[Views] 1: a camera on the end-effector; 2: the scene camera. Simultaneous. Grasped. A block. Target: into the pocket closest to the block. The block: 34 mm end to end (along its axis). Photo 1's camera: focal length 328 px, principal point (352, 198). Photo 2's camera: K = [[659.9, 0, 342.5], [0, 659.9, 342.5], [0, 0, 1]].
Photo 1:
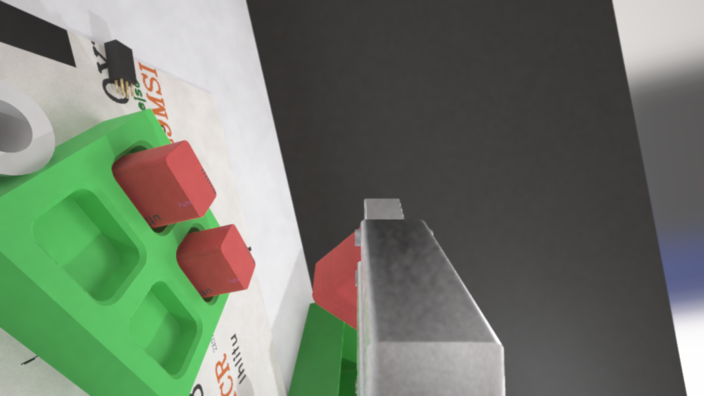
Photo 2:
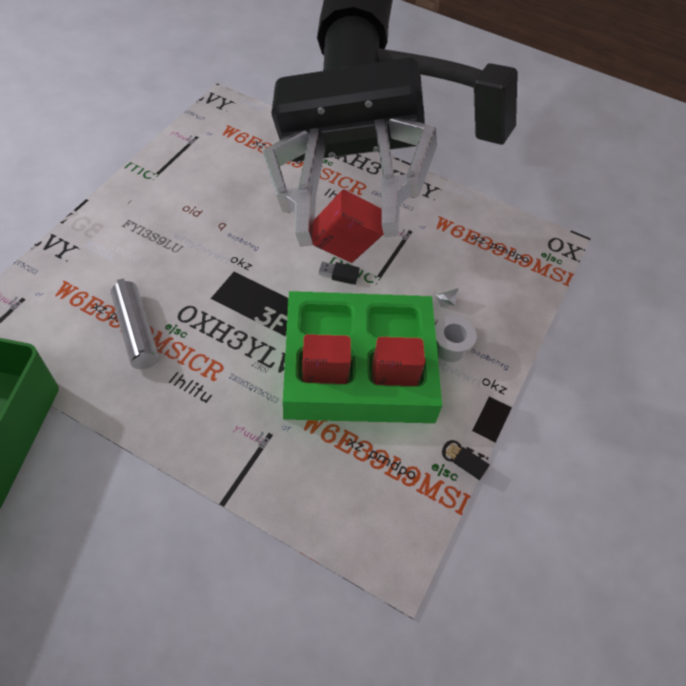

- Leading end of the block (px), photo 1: (343, 298)
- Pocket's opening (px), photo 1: (171, 326)
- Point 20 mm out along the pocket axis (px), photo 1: (209, 319)
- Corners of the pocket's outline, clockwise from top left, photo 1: (163, 274), (203, 325), (179, 380), (127, 327)
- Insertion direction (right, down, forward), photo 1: [-0.97, 0.21, 0.13]
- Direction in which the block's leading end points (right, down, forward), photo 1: [-0.71, 0.61, 0.35]
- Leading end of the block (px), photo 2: (333, 241)
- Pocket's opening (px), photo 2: (326, 318)
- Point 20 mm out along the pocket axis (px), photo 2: (327, 302)
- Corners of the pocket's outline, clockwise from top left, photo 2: (301, 302), (352, 303), (352, 334), (300, 333)
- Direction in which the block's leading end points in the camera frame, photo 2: [-0.56, 0.43, 0.71]
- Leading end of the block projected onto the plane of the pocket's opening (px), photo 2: (328, 315)
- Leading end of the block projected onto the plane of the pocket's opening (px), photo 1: (167, 330)
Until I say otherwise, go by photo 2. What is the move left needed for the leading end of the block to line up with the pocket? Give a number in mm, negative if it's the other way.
1
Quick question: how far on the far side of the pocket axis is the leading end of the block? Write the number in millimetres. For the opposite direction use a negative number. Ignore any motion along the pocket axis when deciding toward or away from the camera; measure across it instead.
3
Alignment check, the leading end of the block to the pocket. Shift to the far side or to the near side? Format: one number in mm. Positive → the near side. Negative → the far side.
3
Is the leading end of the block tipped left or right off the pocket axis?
Left
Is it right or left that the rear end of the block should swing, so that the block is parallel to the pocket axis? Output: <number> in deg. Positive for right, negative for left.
-31
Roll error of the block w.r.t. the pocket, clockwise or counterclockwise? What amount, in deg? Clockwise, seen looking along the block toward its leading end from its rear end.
1° clockwise
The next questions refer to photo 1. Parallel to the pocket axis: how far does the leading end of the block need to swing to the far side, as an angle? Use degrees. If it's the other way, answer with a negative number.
-23
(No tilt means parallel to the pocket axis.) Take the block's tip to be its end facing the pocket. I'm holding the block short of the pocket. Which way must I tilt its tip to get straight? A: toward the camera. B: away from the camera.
A
